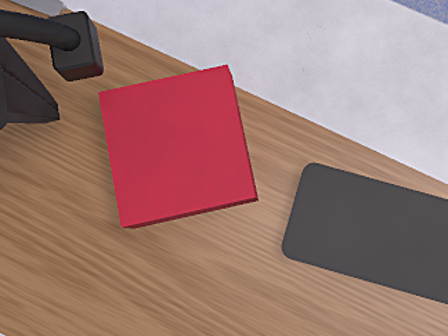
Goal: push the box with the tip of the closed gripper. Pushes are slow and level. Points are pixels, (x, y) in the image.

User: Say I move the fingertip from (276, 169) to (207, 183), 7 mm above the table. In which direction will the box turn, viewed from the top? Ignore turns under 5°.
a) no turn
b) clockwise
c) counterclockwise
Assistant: b
